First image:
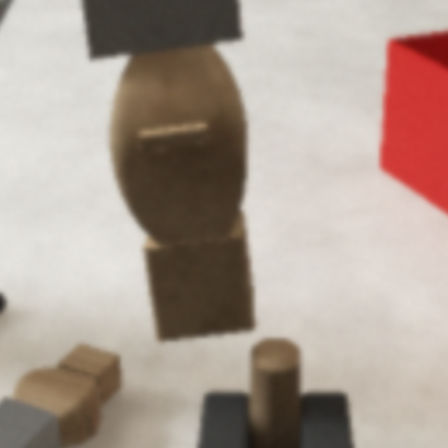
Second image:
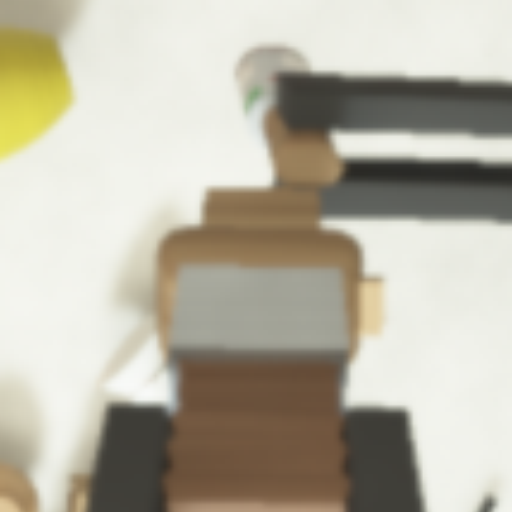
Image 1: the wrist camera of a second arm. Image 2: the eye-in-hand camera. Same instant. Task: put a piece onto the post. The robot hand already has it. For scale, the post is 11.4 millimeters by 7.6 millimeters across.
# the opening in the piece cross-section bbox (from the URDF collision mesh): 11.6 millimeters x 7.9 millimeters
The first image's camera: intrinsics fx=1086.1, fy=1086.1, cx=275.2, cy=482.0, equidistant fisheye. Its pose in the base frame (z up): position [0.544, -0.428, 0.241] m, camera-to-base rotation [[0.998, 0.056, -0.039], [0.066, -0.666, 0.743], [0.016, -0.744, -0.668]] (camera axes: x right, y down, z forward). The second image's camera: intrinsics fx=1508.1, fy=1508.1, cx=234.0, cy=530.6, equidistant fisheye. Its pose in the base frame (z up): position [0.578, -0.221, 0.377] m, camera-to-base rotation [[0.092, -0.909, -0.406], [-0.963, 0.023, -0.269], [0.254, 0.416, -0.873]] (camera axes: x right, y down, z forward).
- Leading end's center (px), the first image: (208, 318)
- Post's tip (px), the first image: (275, 348)
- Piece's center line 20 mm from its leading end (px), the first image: (190, 190)
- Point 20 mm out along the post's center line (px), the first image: (275, 216)
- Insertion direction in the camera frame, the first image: [0.00, 0.87, 0.49]
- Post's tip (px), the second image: (307, 166)
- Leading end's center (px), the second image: (260, 229)
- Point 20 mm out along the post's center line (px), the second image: (318, 194)
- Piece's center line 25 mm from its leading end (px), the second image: (259, 290)
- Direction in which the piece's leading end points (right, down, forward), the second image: [0.02, -0.53, 0.85]
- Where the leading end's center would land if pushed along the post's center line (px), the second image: (260, 226)
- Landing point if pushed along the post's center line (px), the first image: (208, 331)
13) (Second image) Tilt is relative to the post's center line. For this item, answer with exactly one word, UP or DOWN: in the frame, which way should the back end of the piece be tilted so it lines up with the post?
UP
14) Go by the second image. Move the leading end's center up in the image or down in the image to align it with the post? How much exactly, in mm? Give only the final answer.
10.1 mm up
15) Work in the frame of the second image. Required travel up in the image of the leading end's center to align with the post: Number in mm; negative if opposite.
10.1
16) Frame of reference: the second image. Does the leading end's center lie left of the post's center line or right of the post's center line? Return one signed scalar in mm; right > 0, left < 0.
-7.5
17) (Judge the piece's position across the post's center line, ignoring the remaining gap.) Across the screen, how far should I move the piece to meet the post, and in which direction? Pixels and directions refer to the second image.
7.5 mm to the right
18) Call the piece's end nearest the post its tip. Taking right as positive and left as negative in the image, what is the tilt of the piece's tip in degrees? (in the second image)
3°
